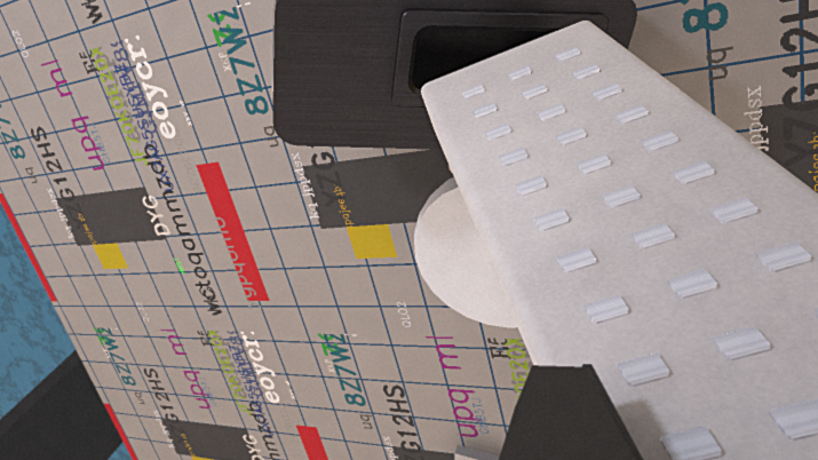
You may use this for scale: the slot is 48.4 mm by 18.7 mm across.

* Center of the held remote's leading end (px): (509, 79)
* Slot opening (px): (496, 63)
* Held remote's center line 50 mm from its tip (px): (574, 164)
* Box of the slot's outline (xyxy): [411, 29, 587, 95]
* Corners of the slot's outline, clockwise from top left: (419, 29), (587, 33), (571, 95), (411, 91)
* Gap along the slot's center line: 16.9 mm
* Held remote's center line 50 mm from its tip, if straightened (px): (574, 164)
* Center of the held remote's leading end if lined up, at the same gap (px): (512, 83)
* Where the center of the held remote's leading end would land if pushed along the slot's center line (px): (493, 59)

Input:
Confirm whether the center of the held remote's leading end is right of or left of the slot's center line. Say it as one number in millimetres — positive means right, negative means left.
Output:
-1.1

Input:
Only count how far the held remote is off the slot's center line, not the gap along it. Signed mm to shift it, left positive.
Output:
-1.1 mm

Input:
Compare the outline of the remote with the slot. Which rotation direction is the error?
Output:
Counterclockwise

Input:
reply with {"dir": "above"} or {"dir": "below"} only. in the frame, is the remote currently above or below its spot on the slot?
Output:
{"dir": "above"}

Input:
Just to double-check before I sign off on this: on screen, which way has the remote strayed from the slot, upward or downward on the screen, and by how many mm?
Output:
Upward, 1.2 mm

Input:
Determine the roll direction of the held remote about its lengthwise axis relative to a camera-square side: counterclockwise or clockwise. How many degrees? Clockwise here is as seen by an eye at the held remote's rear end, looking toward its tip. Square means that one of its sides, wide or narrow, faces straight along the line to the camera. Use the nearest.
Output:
Clockwise, 18°
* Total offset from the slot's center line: 1.6 mm
